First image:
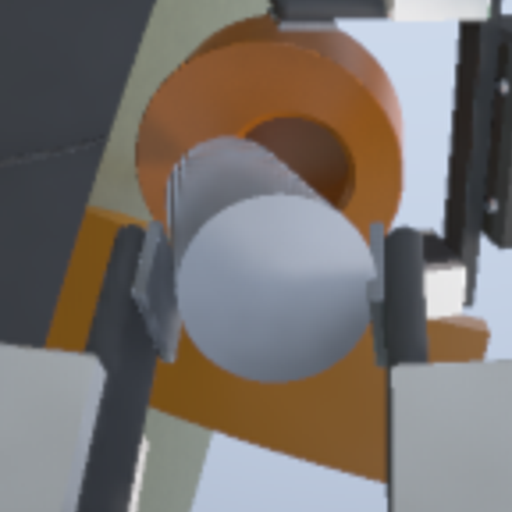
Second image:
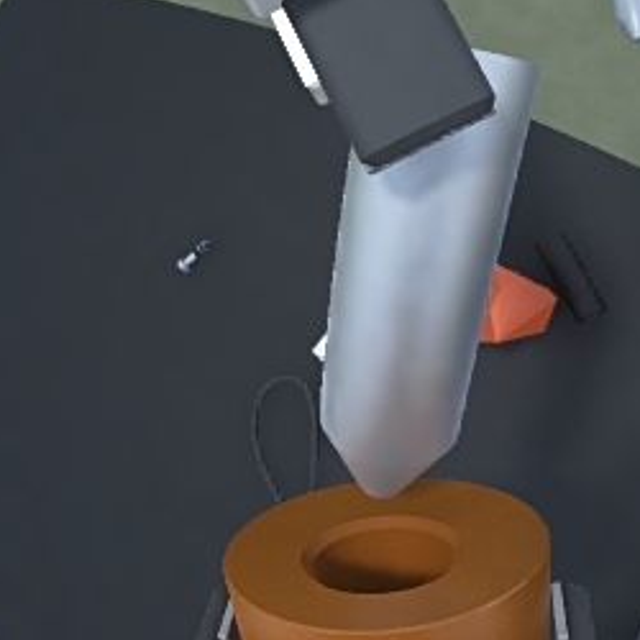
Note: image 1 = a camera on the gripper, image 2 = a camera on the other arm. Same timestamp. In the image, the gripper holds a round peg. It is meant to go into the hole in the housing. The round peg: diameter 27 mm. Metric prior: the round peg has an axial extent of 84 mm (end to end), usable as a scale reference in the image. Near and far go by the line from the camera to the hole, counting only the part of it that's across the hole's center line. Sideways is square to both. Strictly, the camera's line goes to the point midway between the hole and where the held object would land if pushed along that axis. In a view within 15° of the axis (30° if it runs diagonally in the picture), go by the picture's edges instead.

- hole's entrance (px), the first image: [289, 173]
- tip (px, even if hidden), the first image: [222, 187]
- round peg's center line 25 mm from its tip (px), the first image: [233, 207]
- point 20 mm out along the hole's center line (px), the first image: [278, 208]
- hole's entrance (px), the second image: [382, 550]
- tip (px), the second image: [380, 485]
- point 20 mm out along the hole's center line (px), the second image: [370, 451]
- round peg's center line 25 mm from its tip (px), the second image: [395, 381]
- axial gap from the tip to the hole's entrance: 8 mm
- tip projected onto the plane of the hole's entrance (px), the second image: [384, 518]
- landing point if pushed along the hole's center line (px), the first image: [229, 174]
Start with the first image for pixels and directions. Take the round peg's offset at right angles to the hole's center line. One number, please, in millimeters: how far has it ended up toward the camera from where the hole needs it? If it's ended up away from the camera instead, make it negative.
-6 mm
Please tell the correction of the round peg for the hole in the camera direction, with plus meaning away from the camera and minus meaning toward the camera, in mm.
-6 mm
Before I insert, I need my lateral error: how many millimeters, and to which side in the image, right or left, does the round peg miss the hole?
13 mm, left
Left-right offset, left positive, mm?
13 mm
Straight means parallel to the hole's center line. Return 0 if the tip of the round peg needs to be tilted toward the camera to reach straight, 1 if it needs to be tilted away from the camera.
0
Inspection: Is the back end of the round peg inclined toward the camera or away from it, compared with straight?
The back end is inclined 19° toward the camera.
